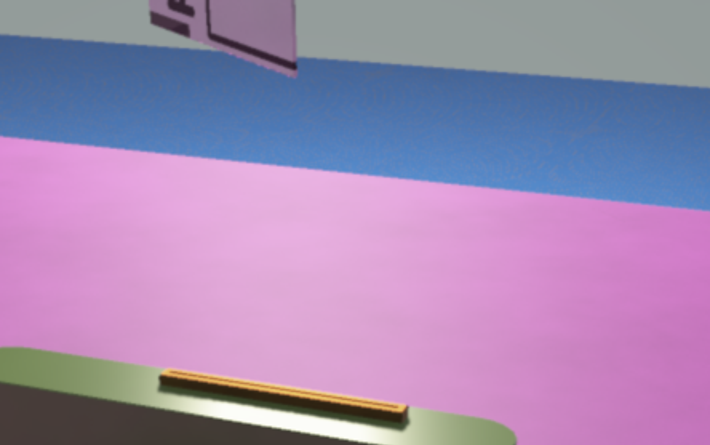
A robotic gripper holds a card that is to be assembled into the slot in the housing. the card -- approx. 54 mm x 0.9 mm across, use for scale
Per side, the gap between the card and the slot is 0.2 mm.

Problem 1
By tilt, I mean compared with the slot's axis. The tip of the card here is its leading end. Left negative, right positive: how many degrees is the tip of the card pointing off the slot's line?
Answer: 2.3°

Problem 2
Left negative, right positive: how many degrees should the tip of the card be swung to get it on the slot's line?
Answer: -2.3°

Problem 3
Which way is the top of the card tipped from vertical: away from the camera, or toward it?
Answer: toward

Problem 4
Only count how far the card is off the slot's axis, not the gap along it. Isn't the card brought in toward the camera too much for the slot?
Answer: No

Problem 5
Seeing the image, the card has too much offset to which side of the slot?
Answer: The left
